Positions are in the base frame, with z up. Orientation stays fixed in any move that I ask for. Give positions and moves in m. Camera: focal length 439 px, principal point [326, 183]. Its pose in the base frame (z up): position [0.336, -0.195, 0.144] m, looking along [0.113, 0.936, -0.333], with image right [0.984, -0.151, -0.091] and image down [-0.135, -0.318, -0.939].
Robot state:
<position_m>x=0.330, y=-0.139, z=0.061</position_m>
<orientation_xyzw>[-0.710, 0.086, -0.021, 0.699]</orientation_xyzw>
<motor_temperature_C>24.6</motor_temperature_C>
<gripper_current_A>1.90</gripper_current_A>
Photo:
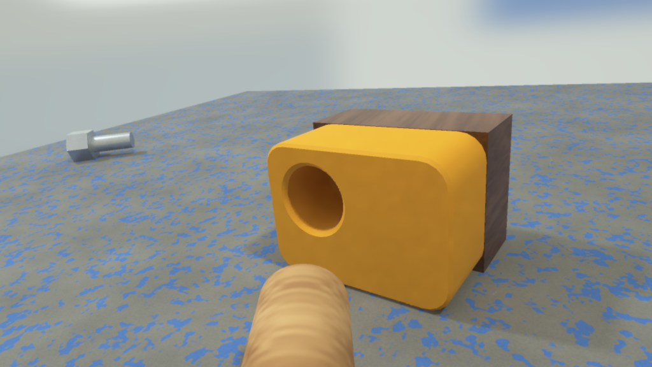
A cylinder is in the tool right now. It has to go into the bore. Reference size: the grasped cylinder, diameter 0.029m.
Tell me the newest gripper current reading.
1.90 A

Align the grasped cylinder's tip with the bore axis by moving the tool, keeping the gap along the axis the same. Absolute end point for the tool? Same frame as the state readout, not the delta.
x=0.307, y=-0.117, z=0.073

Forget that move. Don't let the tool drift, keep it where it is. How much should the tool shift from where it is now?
x=0.000, y=0.000, z=0.000
